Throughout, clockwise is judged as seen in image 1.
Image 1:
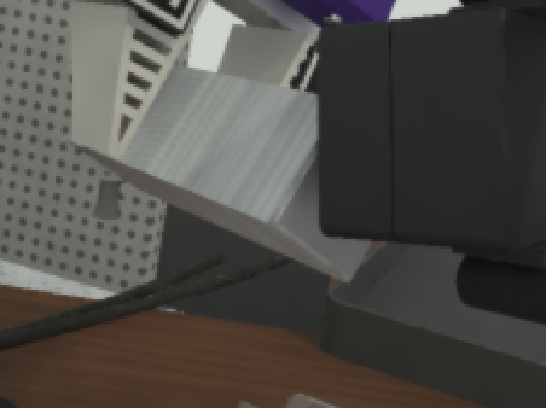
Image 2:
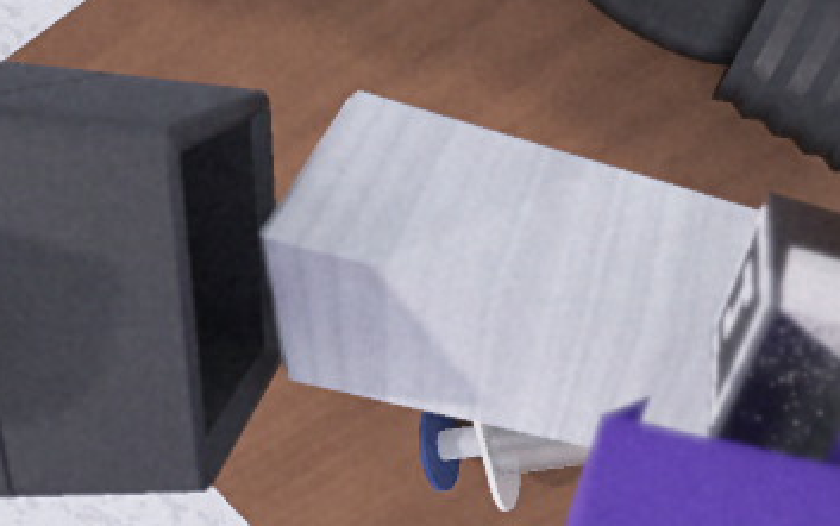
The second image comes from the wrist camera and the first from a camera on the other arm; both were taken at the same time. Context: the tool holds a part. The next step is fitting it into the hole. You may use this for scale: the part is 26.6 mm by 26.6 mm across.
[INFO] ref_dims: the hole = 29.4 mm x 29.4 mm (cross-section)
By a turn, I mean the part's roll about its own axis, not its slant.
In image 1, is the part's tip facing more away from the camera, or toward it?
Toward
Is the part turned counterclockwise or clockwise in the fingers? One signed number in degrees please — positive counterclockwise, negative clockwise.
-10.9
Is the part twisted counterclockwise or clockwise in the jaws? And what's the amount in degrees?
10.9 degrees clockwise
